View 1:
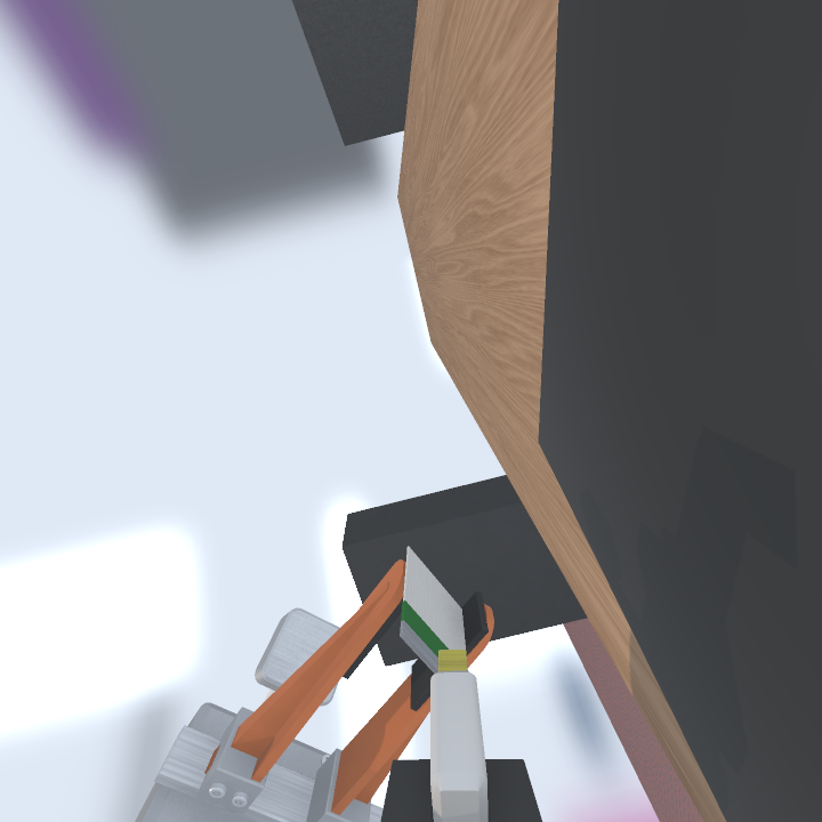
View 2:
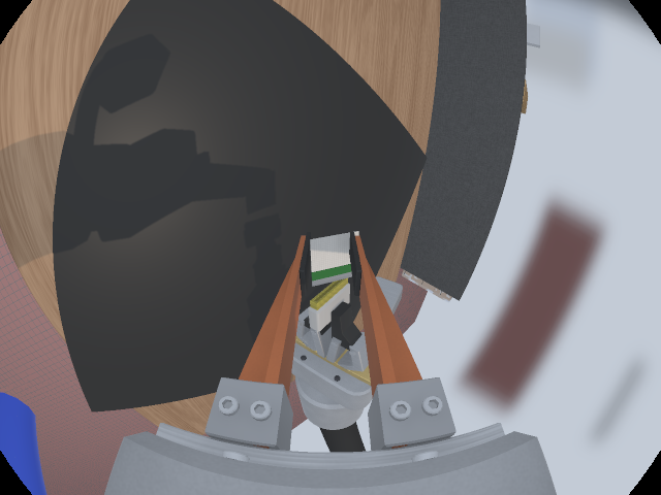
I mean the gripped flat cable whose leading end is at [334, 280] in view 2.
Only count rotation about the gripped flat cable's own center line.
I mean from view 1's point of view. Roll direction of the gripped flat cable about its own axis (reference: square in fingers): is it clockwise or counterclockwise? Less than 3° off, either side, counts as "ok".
clockwise

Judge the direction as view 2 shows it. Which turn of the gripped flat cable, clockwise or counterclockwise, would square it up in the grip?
clockwise

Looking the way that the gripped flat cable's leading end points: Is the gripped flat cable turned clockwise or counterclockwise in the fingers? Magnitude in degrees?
counterclockwise, 22°

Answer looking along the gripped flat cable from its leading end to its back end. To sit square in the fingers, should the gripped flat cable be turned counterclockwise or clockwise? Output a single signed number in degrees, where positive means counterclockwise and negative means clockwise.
22
